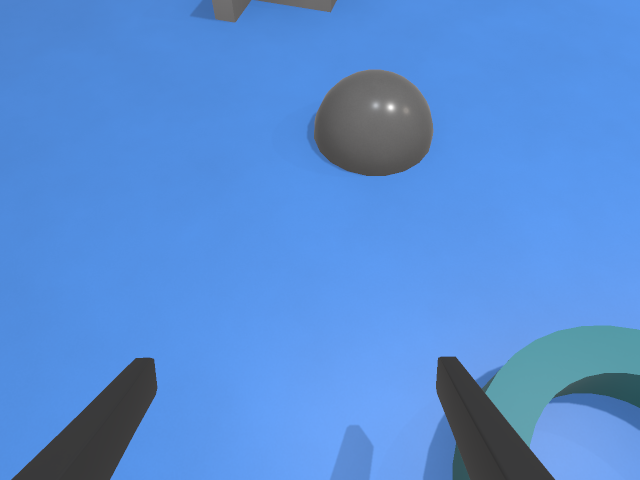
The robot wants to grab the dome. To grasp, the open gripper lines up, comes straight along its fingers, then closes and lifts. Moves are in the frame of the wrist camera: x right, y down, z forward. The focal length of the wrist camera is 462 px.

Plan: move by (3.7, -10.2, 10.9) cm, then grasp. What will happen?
It's held firmly, and lifts cleanly.

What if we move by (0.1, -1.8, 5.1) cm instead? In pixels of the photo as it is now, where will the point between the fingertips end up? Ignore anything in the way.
(304, 290)

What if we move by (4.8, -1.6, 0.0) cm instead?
(461, 319)

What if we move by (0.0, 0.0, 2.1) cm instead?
(299, 355)
